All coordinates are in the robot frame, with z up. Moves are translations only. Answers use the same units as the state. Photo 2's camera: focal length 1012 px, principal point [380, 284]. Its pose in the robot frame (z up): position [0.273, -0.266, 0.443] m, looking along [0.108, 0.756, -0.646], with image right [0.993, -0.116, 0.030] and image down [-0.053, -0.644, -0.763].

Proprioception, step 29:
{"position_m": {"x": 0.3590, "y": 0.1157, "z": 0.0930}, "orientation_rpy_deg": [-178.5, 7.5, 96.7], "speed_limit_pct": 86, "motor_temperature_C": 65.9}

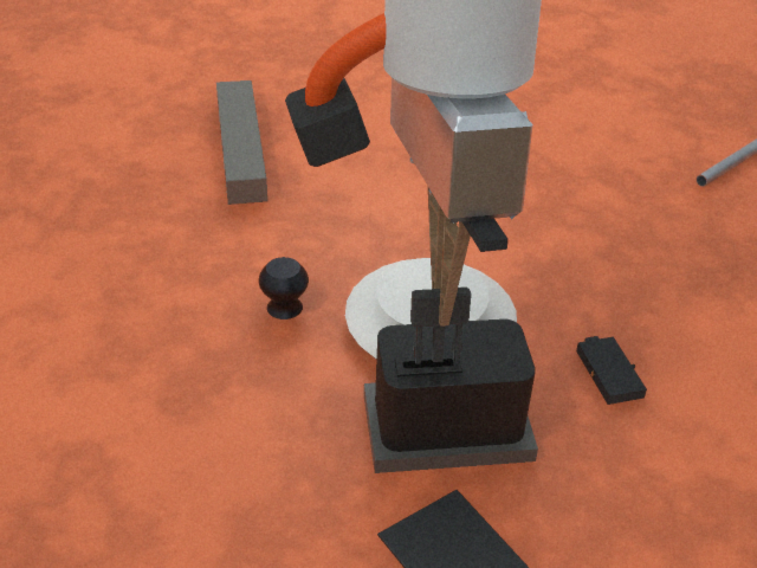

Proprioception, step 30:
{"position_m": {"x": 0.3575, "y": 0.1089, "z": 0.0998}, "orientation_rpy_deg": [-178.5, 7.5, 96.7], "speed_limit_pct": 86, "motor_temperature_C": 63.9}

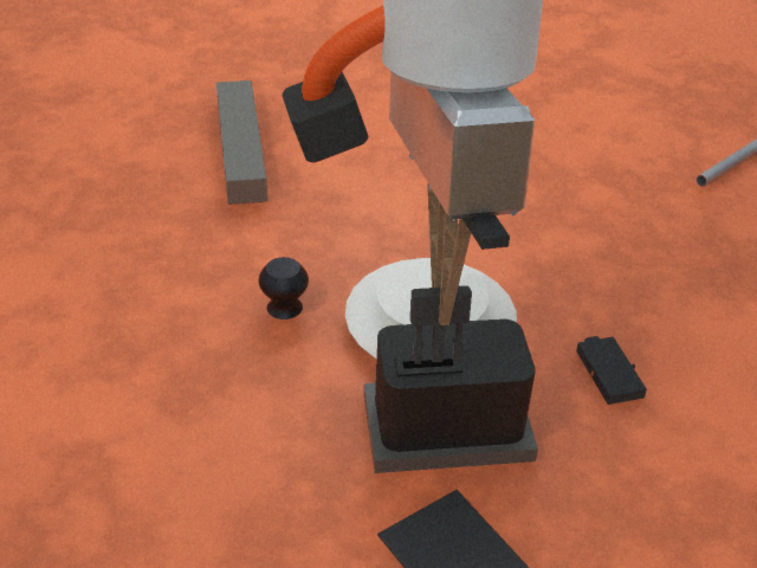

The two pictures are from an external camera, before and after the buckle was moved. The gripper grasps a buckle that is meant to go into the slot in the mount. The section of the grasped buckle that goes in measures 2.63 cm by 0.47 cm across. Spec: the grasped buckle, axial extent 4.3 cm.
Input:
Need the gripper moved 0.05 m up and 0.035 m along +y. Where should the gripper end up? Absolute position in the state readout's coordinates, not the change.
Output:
{"x": 0.3575, "y": 0.1439, "z": 0.1498}
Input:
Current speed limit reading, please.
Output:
86%
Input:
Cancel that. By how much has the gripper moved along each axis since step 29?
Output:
{"x": -0.0015, "y": -0.0068, "z": 0.0068}
